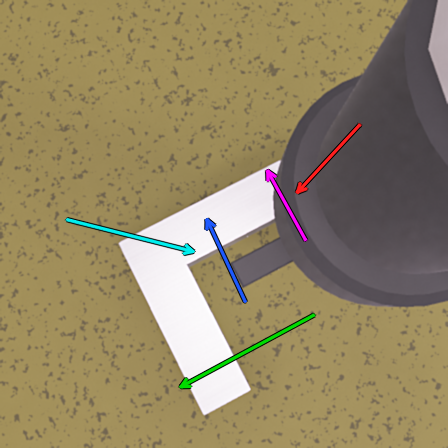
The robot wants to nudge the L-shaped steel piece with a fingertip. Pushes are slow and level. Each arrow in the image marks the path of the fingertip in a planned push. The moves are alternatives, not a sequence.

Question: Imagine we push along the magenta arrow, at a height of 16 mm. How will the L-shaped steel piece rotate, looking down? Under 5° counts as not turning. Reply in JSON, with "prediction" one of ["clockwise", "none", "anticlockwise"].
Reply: {"prediction": "anticlockwise"}

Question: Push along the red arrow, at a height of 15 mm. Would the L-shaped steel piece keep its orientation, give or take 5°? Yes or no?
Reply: Yes

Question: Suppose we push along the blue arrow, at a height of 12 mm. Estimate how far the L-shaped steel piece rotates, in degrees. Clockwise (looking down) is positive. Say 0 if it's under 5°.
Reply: 0
